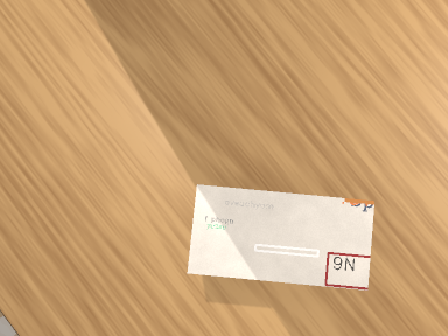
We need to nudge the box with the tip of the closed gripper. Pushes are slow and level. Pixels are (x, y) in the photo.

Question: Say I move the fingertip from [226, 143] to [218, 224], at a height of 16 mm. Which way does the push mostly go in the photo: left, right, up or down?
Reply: down

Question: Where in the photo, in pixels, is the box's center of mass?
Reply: [281, 235]

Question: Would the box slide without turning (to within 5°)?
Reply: No.
